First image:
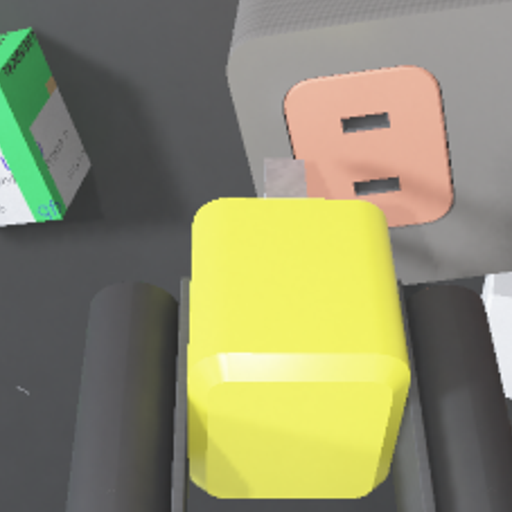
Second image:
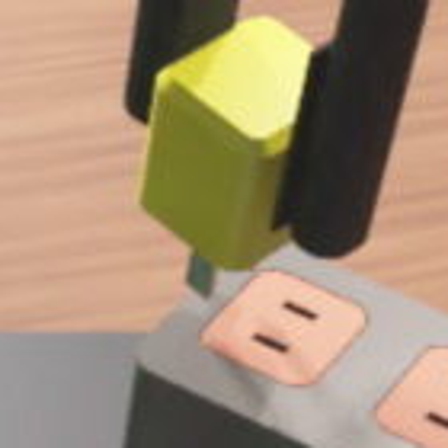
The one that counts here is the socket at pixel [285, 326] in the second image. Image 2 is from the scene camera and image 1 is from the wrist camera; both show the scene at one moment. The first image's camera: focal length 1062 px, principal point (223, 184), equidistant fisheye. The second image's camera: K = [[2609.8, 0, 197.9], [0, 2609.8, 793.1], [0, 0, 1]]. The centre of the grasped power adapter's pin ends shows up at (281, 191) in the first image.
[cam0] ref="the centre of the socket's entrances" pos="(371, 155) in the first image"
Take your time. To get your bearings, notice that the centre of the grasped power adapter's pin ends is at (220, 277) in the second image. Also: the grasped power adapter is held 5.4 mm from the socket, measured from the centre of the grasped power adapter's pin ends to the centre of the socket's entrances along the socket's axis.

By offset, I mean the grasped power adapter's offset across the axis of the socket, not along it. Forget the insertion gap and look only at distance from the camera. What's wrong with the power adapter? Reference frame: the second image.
Too far from the camera.
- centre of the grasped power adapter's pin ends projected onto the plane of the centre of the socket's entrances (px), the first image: (283, 172)
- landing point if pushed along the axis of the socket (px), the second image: (216, 299)
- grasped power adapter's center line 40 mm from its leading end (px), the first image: (292, 385)

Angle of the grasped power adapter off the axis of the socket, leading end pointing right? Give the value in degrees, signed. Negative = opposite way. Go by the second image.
-1
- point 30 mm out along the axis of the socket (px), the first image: (375, 274)
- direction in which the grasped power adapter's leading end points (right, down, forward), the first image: [0.00, -0.65, 0.76]

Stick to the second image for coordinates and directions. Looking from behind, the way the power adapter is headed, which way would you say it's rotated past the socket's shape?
Clockwise.

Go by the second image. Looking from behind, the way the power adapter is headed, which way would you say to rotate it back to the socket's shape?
Counterclockwise.
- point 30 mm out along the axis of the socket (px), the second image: (310, 199)

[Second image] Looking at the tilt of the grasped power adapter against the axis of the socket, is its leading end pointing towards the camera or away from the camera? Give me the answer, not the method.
away
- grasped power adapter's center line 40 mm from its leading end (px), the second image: (253, 119)

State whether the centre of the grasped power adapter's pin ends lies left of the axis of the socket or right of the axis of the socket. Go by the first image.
left

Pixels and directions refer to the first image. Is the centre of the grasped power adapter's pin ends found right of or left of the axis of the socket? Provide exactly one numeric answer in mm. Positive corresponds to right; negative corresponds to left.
-14.4
